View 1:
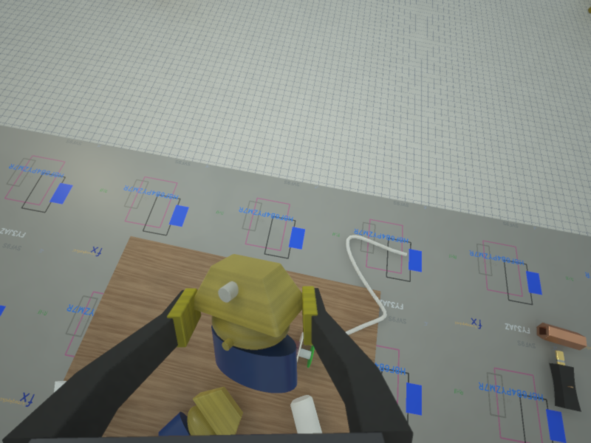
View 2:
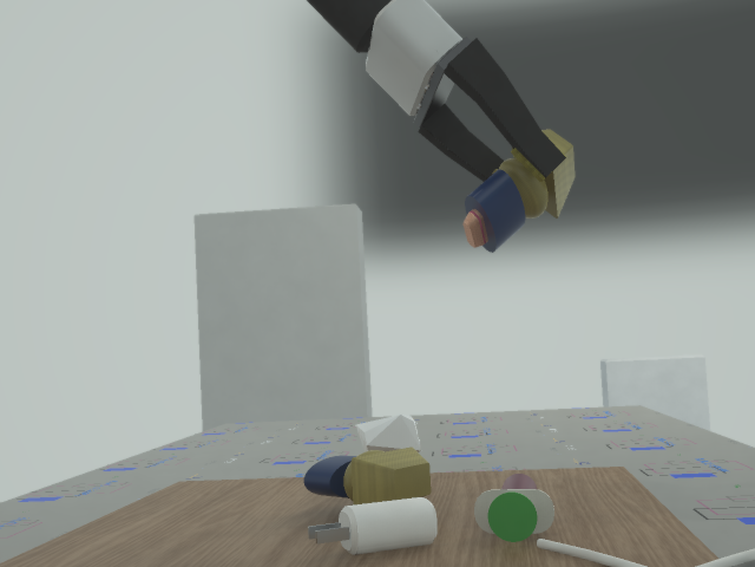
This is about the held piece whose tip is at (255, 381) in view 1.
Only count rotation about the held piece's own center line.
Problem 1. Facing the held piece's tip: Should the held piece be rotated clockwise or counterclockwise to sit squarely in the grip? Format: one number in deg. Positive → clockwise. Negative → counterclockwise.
28
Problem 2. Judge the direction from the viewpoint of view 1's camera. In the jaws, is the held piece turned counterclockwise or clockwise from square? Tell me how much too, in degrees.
Clockwise, 28°
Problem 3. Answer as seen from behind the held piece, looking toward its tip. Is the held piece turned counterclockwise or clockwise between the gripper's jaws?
Clockwise
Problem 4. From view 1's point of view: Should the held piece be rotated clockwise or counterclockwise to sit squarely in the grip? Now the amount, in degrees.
Counterclockwise, 28°
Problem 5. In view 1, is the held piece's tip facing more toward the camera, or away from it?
Away
